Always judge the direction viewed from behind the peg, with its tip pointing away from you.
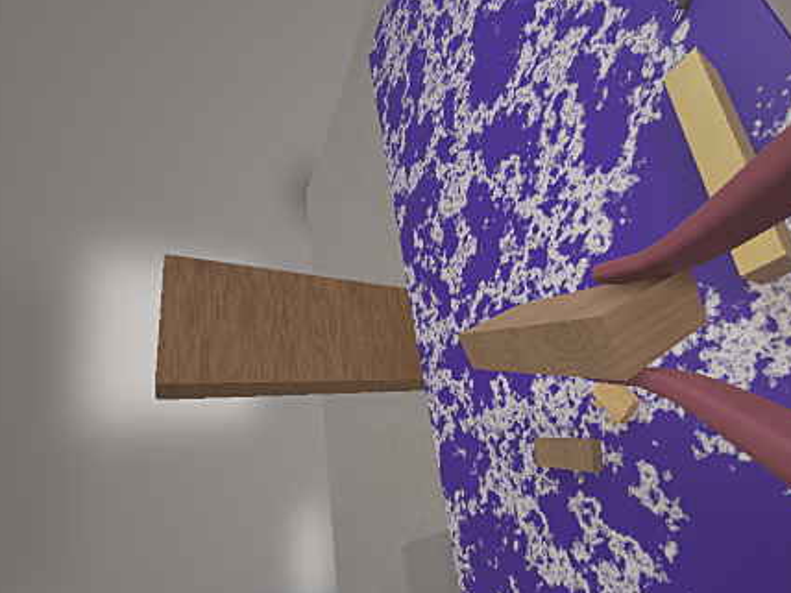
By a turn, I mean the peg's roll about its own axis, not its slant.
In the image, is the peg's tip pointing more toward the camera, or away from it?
Away

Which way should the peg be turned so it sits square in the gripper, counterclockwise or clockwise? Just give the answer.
Clockwise
